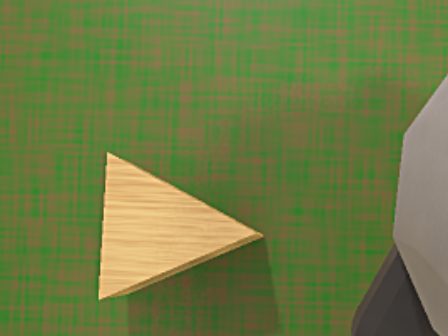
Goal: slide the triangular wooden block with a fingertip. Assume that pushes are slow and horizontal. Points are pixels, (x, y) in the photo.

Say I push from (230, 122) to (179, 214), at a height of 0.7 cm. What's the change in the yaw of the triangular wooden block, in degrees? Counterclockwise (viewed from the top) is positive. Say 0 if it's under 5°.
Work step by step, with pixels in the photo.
In the photo, it goes mostly down.
The center of mass is at (165, 230). Projected to the push's height, it's at (172, 231).
The push's line passes through the center of mass.
Pushing down, through the center of mass, slides it with almost no turn.
Answer: 0
